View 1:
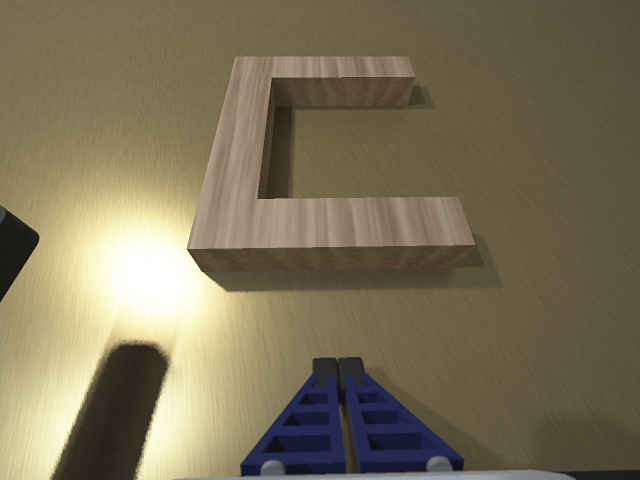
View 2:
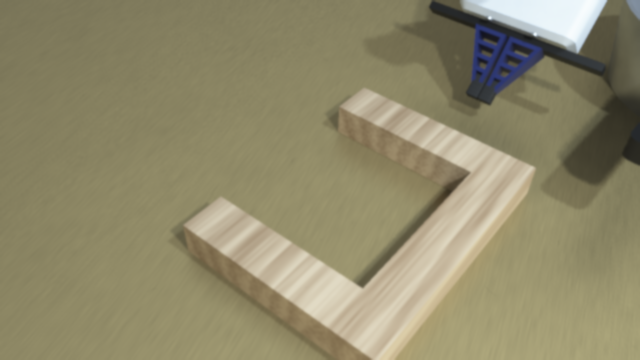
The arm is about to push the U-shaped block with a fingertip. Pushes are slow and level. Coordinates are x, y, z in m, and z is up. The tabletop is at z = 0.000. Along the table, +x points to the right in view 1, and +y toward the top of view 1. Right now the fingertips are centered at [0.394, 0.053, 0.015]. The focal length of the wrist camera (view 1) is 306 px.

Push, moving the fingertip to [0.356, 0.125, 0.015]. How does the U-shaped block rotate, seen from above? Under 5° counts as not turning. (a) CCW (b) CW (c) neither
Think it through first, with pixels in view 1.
The push goes from [337, 366] to [258, 216].
In view 1, it goes mostly up.
The center of mass is at [301, 142]. Projected to the push's height, it's at [301, 137].
The push's line passes left of the center of mass.
Pushing up, left of the center of mass, turns it clockwise.
Answer: b
